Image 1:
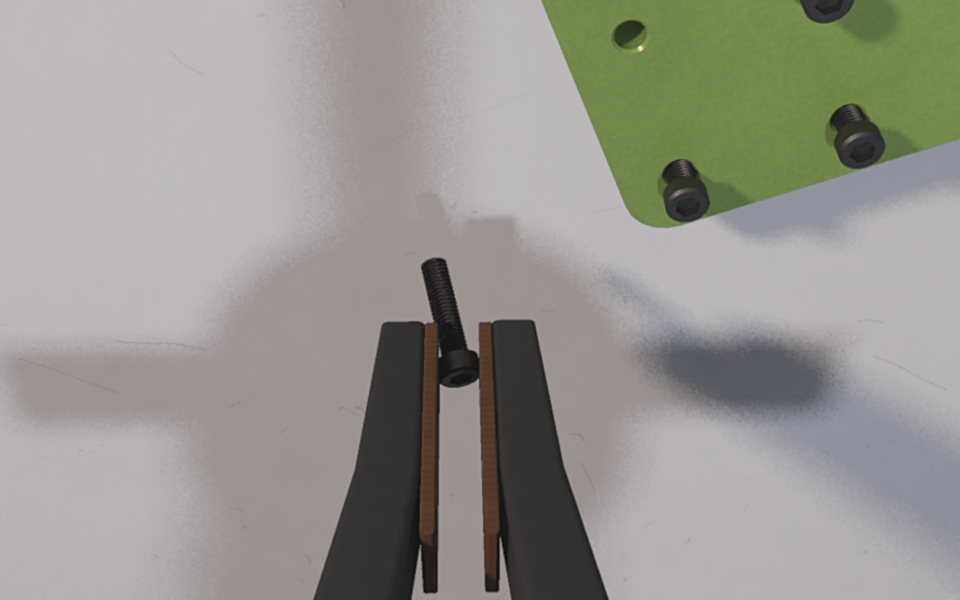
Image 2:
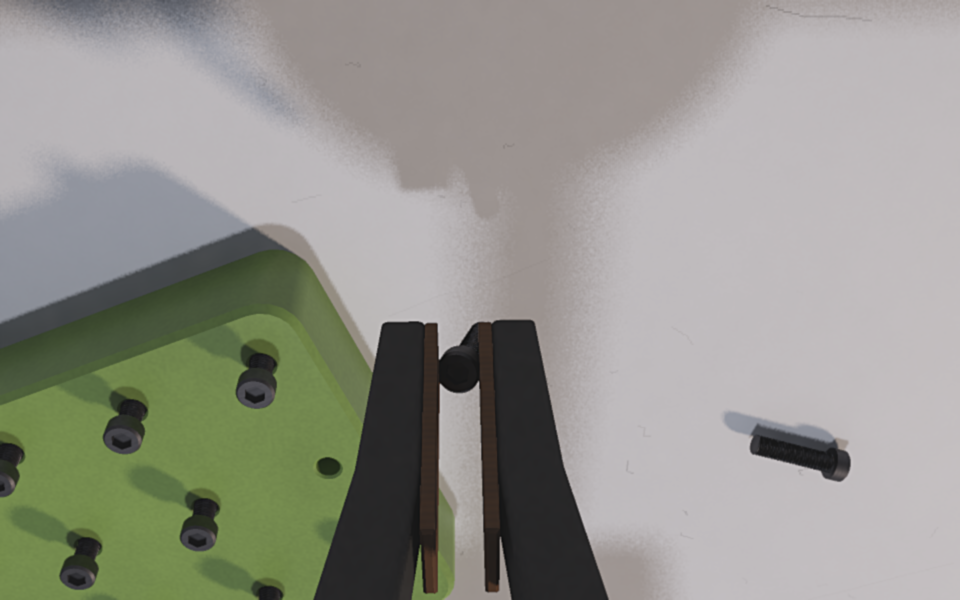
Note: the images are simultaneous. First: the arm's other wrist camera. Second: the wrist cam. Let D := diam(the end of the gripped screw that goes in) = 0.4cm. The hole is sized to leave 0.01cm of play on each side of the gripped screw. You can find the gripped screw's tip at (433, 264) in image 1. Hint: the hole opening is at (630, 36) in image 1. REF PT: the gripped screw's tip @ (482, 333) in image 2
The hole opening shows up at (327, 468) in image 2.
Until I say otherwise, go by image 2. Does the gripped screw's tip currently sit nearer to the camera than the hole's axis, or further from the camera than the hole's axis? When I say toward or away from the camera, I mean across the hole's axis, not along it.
nearer

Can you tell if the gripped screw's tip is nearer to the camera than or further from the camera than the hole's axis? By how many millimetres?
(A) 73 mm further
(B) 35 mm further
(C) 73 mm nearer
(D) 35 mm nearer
D

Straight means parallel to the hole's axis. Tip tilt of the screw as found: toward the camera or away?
As found, the tip is tilted 17.0° away from the camera.

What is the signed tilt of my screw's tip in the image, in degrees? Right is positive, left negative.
13.1°

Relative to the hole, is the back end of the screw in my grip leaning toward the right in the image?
No

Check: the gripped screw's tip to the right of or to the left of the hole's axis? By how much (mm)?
24 mm right

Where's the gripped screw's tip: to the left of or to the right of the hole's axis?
right
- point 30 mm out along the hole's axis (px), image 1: (661, 176)
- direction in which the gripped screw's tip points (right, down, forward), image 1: [-0.22, -0.86, 0.47]
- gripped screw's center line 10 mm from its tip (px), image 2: (469, 353)
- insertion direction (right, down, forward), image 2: [-0.02, -0.55, 0.83]
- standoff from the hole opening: 7 mm
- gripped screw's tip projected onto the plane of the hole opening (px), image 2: (481, 307)
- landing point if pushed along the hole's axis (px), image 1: (433, 233)
